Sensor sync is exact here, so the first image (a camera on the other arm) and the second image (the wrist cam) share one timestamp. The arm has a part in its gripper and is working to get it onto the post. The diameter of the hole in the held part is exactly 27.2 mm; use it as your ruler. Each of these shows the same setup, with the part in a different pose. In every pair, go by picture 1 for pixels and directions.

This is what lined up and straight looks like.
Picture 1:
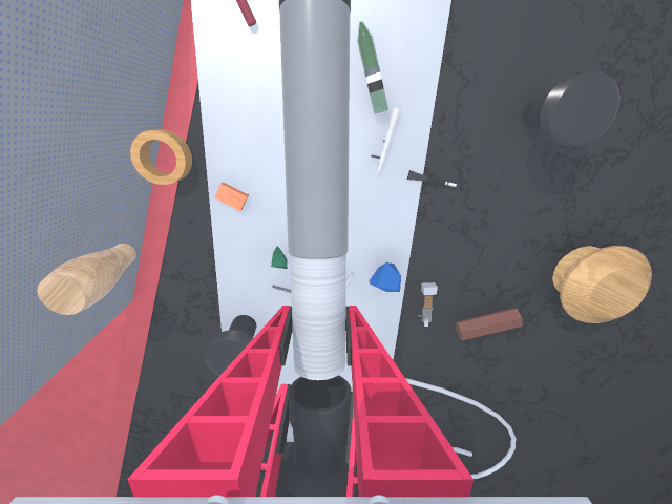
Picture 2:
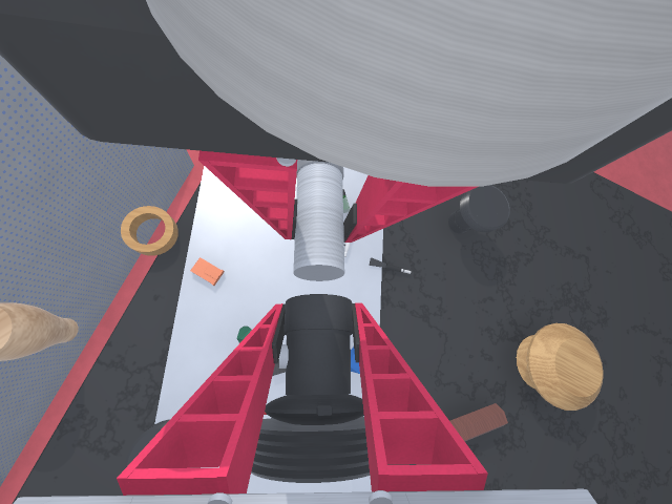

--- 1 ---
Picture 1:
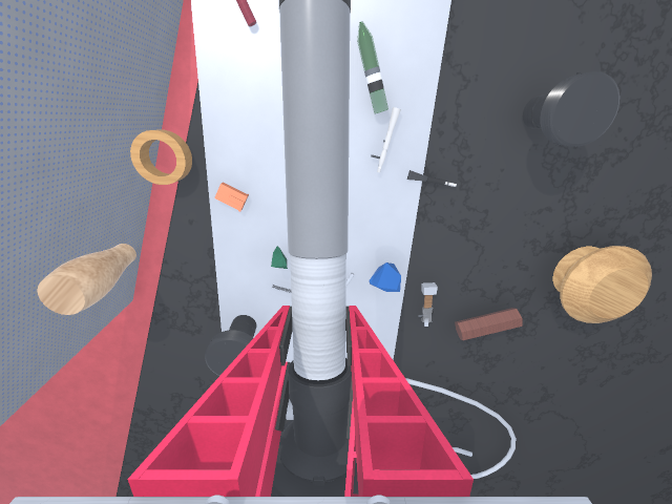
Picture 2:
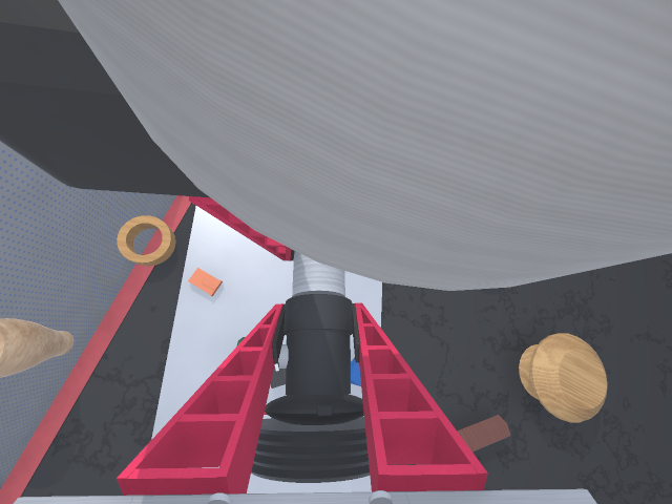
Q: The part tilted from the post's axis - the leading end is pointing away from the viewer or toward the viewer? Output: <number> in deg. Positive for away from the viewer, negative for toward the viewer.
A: 0.0
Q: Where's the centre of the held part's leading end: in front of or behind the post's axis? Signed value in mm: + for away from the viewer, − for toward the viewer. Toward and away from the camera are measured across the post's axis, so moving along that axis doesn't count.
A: 1
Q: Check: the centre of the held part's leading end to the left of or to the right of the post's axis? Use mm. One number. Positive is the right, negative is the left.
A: 0
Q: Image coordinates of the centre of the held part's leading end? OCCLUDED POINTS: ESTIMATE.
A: (320, 366)
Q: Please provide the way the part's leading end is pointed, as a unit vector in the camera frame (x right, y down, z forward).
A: [0.00, -0.97, -0.23]

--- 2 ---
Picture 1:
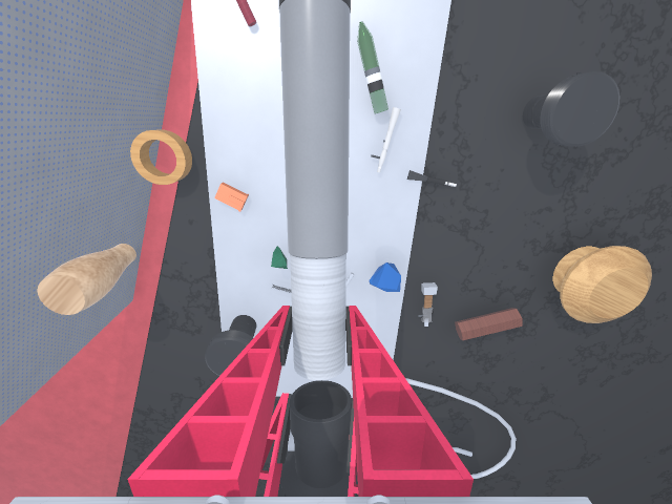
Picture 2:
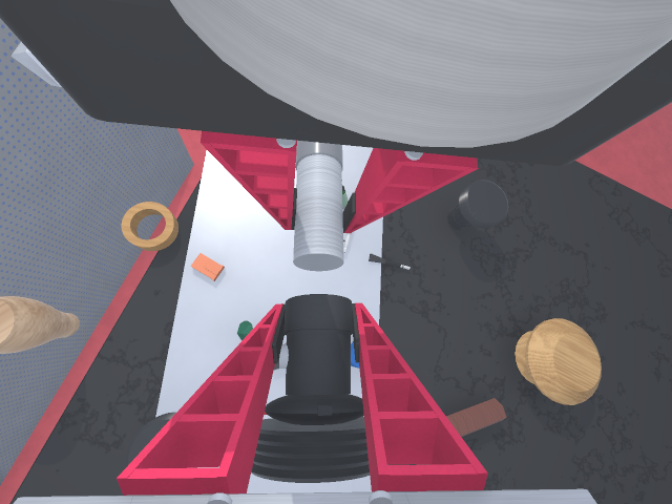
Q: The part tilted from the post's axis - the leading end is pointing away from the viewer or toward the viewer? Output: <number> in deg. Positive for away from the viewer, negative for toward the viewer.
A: 0.0
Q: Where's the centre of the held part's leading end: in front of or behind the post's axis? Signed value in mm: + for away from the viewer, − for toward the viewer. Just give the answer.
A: 0
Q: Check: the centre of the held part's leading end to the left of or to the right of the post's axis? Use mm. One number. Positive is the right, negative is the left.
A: 0
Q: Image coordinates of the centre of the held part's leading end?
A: (320, 399)
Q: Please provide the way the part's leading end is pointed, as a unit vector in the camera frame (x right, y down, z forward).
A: [0.00, -0.97, -0.23]

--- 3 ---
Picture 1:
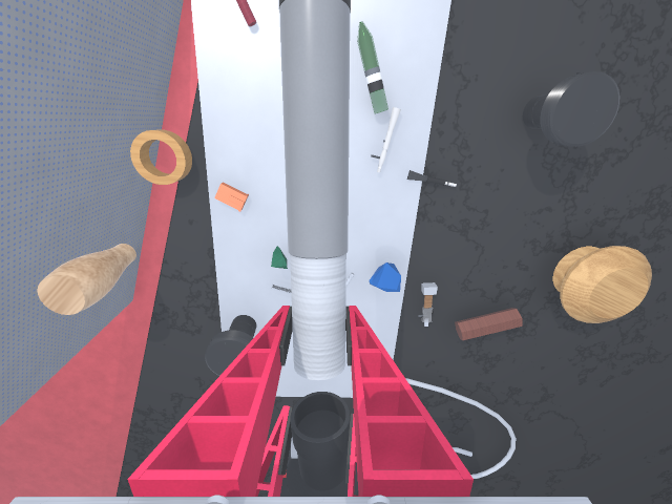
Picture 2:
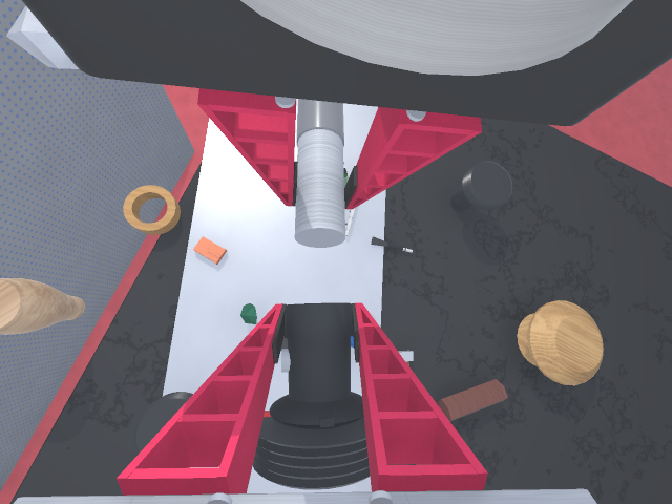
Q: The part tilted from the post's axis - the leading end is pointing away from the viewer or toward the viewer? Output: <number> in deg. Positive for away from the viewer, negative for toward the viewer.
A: -9.0
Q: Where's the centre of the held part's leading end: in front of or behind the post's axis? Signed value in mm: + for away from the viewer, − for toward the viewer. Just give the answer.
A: 4
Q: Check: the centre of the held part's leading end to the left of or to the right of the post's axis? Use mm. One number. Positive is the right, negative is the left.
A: 0
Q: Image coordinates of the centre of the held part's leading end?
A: (320, 414)
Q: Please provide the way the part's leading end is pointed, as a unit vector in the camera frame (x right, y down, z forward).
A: [-0.04, -0.92, -0.38]
